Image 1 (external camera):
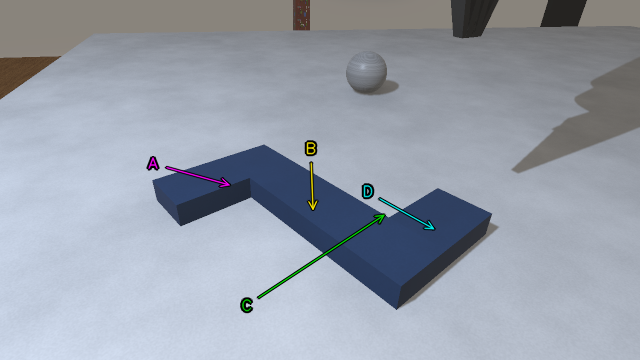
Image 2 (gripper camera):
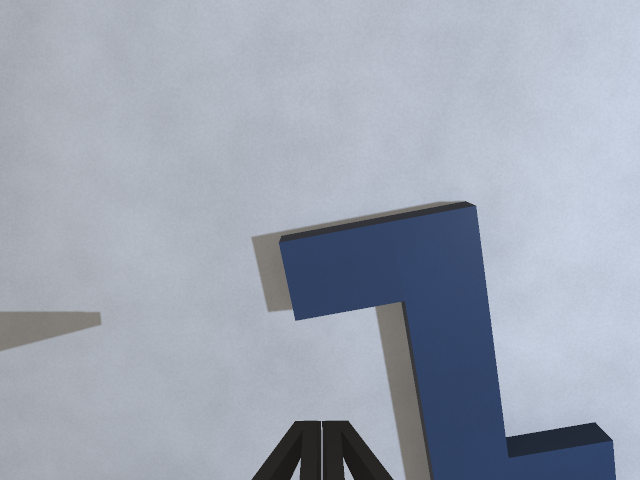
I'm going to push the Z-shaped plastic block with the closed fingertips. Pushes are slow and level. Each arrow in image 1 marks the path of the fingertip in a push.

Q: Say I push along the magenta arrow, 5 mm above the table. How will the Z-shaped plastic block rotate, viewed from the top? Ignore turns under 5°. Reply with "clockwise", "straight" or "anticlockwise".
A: straight
